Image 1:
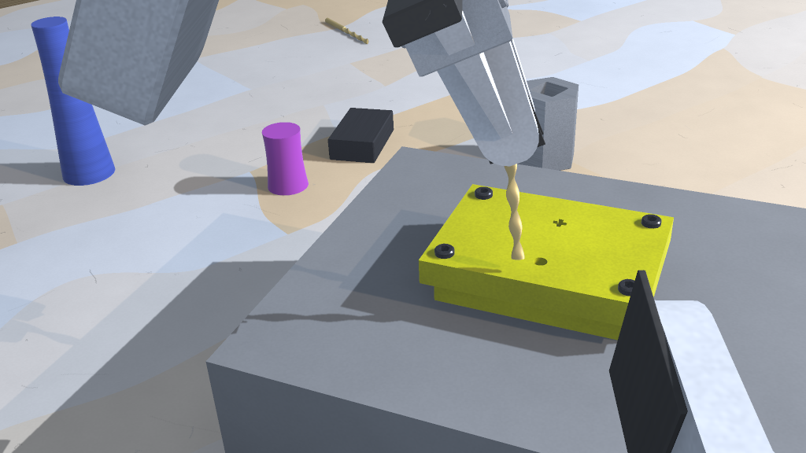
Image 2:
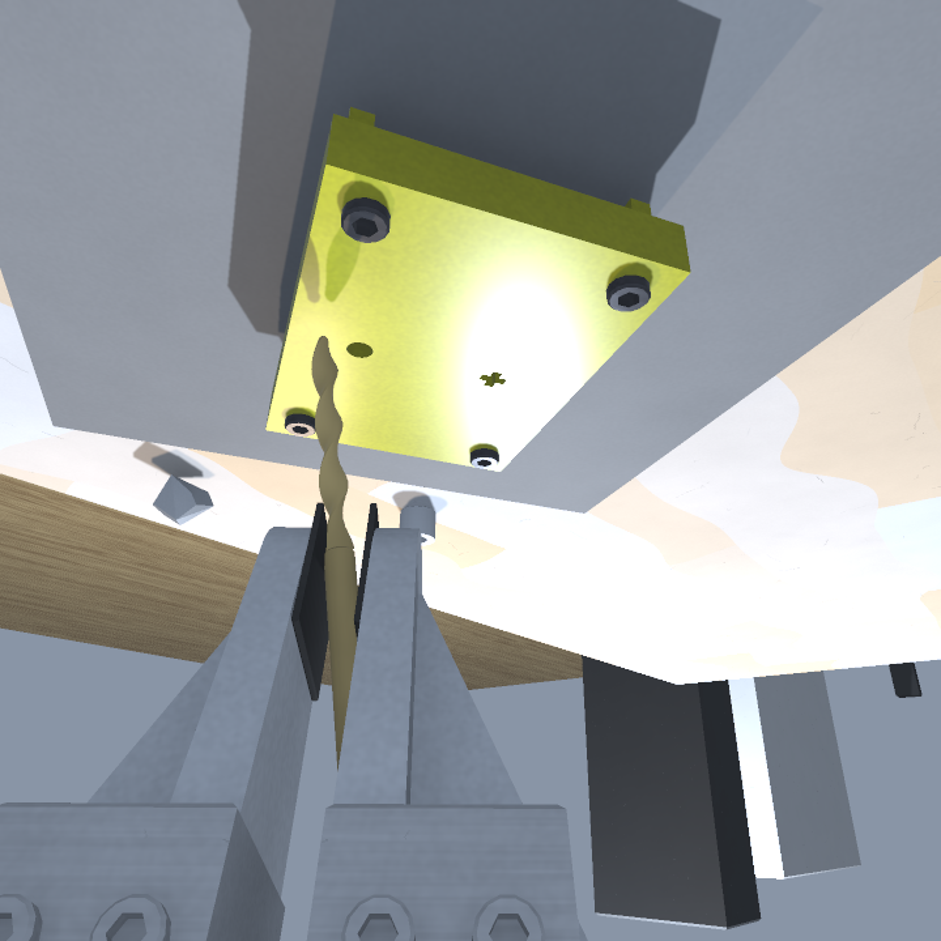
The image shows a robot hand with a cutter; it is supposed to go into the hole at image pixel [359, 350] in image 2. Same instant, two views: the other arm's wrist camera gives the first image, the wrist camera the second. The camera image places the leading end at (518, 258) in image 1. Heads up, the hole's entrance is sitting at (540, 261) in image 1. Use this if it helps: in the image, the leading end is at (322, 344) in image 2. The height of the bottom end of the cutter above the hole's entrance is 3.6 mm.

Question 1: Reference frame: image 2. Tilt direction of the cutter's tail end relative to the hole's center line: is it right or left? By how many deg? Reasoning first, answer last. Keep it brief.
Leading end at (322, 344)
30 mm back along its center line: (338, 544)
If it were straight, that would be at (295, 556)
The difference has a component of 41.4 px right
At about 8.88 px/mm, that's 41.4 / 8.88 = 4.7 mm
Its tail end leans asin(4.7 / 30) = 9° that way, so its leading end points left
Final answer: right, 9°
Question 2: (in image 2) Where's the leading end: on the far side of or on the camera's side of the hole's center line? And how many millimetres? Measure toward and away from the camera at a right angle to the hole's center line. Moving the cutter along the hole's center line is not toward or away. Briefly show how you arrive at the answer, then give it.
Image 2: leading end at (322, 344), hole at (359, 350)
Image 1: leading end at (518, 258), hole at (540, 261)
Let g be the gap along the axis, d the offset away from image 2's camera, and s the offset to the right in image 2
s ≈ -5.1 mm
In image 2 it looks -0.1 mm out along the axis: 0.82 g + 0.57 d + 0.02 s = -0.1
In image 1 it looks -5.8 mm across the axis (right is positive): 0.99 d + 0.11 s = -5.8
Solving: g = 3.7 mm, d = -5.3 mm
Final answer: camera's side, 5.3 mm
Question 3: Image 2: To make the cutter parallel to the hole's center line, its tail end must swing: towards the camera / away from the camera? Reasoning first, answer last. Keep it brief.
If it were straight, the cutter would be seen about 55° from end-on
It's seen about 48° from end-on
Its tail end leans 55 - 48 = 7° towards the camera, so its leading end points away from the camera
Final answer: away
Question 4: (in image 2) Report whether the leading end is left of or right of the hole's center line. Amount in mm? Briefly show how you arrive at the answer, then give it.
Leading end at (322, 344), hole at (359, 350)
Gap along the axis ≈ 3.6 mm
Pushed straight in, it lands at (325, 322)
Its miss has a component of 37.0 px left
Scale that way ≈ 7.23 px/mm
Offset = 37.0 / 7.23 = 5.1 mm
Final answer: left, 5.1 mm
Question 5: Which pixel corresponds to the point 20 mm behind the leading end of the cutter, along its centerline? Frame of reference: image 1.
(512, 187)
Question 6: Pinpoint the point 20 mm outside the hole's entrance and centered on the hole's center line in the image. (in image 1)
(543, 197)
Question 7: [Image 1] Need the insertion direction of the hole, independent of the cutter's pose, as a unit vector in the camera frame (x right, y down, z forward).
[0.04, 0.85, 0.53]
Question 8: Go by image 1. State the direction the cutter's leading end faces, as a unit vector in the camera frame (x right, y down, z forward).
[0.12, 0.93, 0.36]
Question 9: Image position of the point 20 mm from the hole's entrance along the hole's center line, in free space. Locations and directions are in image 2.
(347, 474)
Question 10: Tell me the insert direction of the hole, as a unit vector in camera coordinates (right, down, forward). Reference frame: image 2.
[0.02, -0.90, 0.43]
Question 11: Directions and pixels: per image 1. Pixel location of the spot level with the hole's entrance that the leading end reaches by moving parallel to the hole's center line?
(517, 269)
